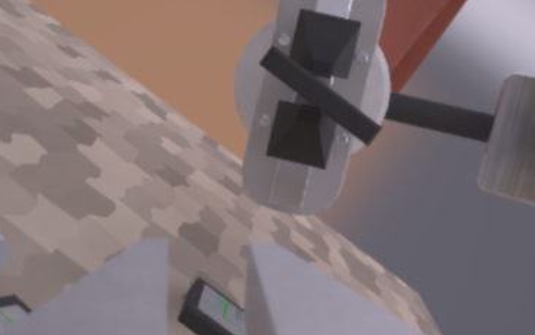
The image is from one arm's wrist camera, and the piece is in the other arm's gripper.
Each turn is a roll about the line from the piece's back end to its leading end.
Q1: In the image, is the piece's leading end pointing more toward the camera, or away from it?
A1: toward

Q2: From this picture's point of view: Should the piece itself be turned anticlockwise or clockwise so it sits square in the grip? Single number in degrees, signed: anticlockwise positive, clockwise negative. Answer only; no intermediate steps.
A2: 24

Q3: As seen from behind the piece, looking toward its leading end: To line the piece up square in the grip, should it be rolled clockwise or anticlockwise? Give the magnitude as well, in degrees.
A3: 24 deg clockwise

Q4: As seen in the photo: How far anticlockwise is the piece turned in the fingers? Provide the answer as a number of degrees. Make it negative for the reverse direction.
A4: -24
